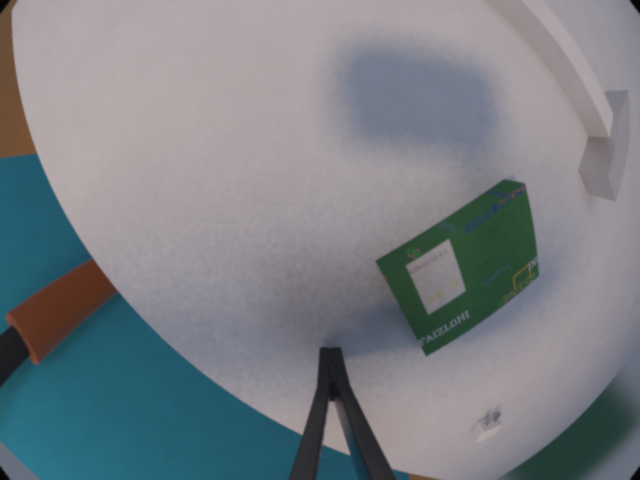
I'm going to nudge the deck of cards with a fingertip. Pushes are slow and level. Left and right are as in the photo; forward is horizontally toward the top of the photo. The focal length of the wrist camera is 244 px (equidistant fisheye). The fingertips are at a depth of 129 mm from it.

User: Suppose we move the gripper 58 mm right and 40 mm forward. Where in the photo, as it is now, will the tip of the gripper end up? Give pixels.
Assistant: (437, 294)

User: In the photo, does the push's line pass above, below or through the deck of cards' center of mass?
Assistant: Through it

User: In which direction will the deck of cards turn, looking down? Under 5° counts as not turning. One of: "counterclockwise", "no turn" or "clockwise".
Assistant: no turn

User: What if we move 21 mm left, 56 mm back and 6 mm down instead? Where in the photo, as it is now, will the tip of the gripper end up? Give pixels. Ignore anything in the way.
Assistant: (298, 402)

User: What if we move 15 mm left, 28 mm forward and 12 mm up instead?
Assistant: (299, 335)

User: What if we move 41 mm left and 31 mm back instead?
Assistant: (266, 388)

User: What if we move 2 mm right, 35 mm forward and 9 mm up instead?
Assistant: (336, 320)
